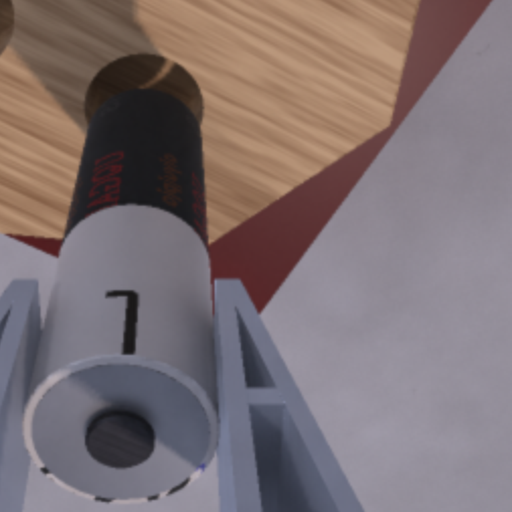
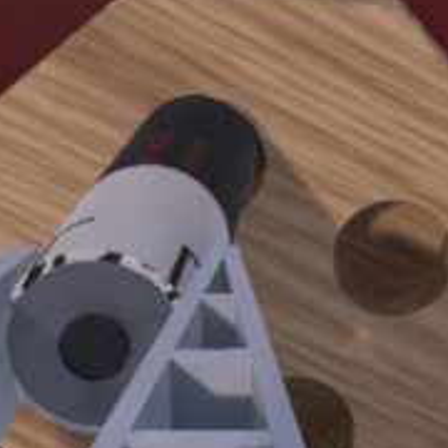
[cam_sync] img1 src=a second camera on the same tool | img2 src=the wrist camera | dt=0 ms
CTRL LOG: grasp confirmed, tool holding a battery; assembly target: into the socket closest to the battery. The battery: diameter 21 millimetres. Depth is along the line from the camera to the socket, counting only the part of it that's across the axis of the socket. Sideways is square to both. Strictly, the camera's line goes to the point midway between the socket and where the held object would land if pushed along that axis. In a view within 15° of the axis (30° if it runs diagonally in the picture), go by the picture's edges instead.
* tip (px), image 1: (144, 140)
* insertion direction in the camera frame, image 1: [0.00, -0.42, 0.91]

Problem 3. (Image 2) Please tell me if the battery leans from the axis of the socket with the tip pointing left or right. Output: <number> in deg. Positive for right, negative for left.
-1
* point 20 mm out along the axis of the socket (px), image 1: (140, 160)
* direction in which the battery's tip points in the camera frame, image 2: [-0.01, -0.18, 0.98]
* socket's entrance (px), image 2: (203, 161)

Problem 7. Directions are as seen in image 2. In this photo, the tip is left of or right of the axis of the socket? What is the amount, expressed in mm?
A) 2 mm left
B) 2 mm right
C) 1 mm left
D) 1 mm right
A
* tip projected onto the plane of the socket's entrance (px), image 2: (201, 143)
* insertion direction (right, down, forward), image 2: [0.00, -0.17, 0.99]

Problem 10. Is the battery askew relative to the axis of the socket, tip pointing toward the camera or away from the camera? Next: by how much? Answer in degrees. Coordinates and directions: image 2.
1° toward

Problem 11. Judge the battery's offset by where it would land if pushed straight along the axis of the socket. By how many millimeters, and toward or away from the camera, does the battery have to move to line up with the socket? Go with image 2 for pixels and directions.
3 mm away from the camera.
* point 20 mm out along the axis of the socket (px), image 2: (185, 197)
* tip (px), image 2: (196, 153)
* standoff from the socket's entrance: 6 mm
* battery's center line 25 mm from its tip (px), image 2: (170, 202)
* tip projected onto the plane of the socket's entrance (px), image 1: (145, 125)
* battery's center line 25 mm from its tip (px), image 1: (138, 212)
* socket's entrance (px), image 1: (144, 109)
